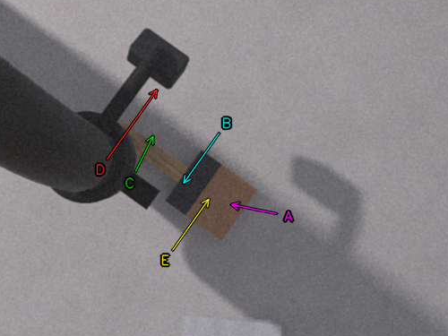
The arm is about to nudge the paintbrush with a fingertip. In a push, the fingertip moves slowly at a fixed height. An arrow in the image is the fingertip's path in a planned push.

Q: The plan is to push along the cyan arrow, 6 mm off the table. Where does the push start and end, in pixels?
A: From (219, 133) to (183, 183)

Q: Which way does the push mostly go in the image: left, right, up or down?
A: down

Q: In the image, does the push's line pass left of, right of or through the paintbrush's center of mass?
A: Through it

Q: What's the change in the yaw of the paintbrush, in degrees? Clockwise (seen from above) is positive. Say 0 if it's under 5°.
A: 0
